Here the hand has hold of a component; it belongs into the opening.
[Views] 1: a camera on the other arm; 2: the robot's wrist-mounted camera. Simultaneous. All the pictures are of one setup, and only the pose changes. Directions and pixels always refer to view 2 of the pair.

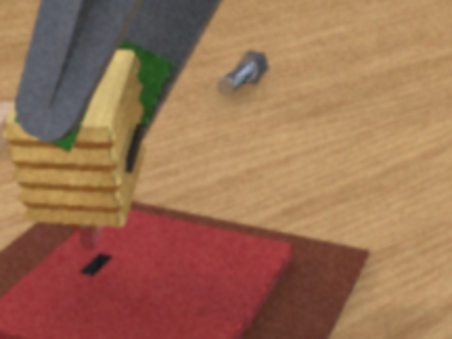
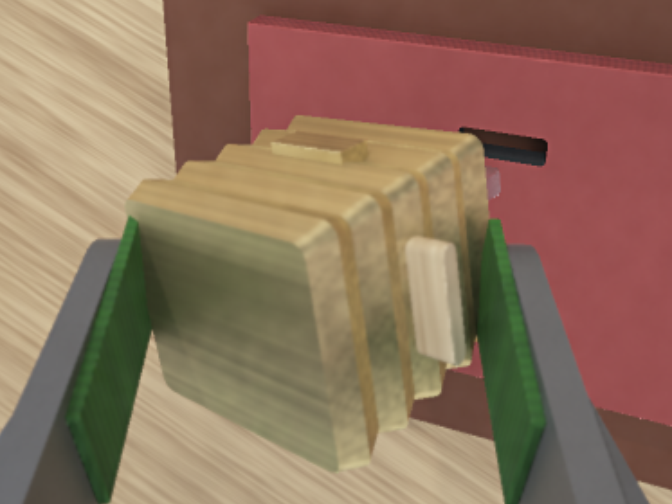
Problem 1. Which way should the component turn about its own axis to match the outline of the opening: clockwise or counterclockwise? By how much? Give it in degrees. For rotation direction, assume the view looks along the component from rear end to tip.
11 deg clockwise
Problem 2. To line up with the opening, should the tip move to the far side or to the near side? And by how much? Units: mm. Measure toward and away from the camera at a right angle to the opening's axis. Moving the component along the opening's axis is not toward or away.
1.5 mm to the near side
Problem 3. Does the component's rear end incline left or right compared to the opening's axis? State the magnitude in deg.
20 deg left
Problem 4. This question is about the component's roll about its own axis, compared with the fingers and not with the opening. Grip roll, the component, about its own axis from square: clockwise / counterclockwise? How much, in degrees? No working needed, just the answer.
11 deg counterclockwise
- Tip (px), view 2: (462, 174)
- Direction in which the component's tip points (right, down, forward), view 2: [0.64, -0.30, 0.71]

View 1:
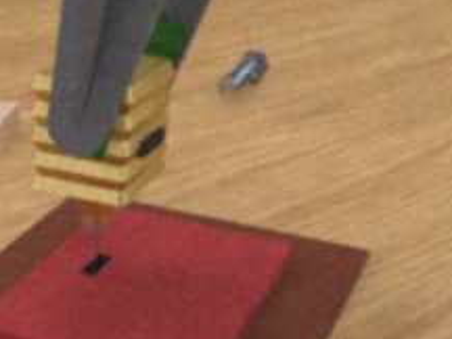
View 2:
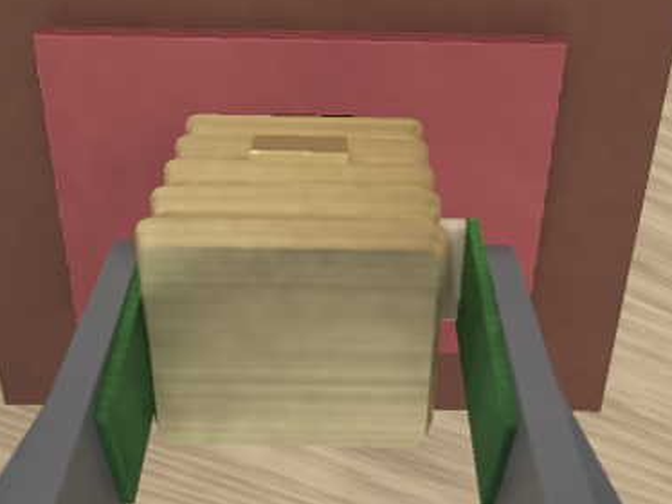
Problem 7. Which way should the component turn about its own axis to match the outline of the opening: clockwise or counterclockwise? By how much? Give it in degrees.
0 deg
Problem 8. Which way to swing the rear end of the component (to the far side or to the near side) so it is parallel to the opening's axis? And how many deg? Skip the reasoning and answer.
0 deg
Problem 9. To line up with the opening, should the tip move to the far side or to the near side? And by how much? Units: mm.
0.1 mm to the near side
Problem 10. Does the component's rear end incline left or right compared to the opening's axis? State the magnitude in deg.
0 deg
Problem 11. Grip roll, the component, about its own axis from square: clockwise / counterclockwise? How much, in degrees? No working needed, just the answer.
0 deg
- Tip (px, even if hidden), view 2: (310, 149)
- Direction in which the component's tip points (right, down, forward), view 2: [0.00, -0.40, 0.91]

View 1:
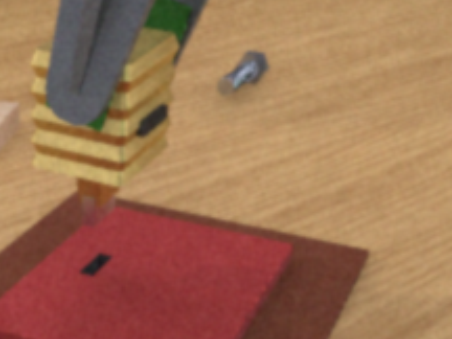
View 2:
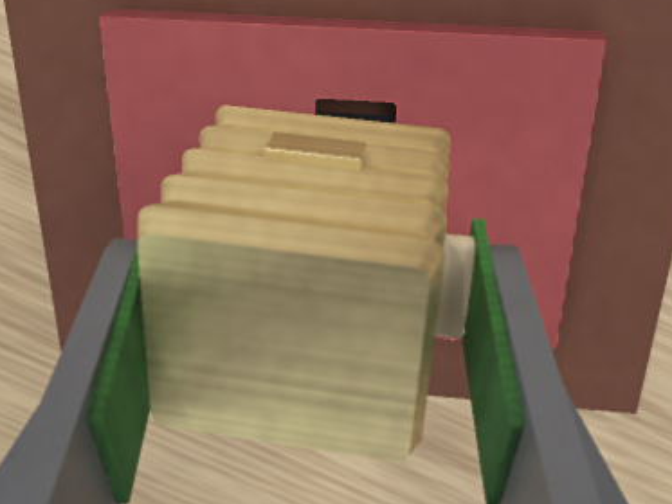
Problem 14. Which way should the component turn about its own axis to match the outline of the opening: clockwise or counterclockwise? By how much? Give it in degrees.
2 deg counterclockwise
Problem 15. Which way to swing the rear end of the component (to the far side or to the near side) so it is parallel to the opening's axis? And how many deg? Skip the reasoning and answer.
2 deg to the near side
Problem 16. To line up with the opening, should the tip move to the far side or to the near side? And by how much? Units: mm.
0.1 mm to the far side
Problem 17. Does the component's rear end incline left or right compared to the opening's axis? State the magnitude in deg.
3 deg left
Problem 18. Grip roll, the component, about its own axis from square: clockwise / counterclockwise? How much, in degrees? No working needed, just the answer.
2 deg clockwise
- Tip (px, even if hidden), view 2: (346, 148)
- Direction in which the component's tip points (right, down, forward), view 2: [0.15, -0.41, 0.90]

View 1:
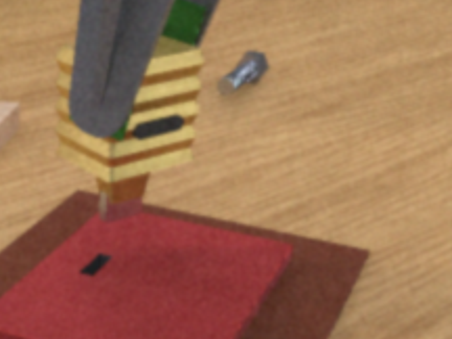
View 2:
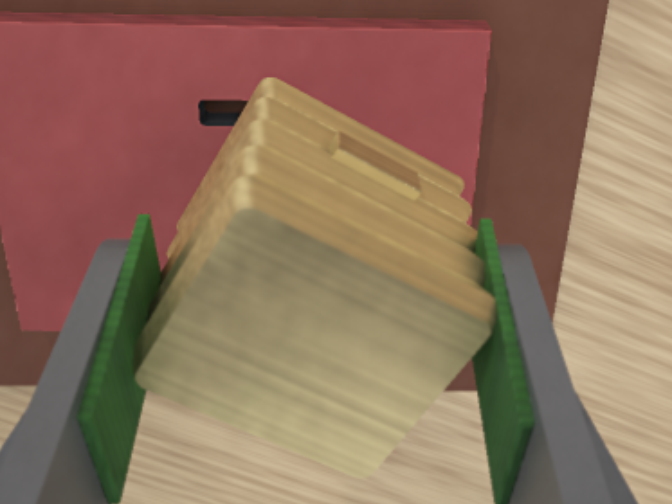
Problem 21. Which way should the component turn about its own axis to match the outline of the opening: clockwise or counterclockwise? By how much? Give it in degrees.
29 deg counterclockwise
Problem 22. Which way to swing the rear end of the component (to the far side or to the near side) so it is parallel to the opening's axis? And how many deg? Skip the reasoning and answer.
1 deg to the far side
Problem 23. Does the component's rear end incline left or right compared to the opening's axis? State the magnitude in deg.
0 deg
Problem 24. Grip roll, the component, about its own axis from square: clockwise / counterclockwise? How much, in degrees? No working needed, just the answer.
29 deg clockwise
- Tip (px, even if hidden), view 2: (322, 146)
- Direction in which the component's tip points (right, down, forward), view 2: [0.00, -0.42, 0.91]
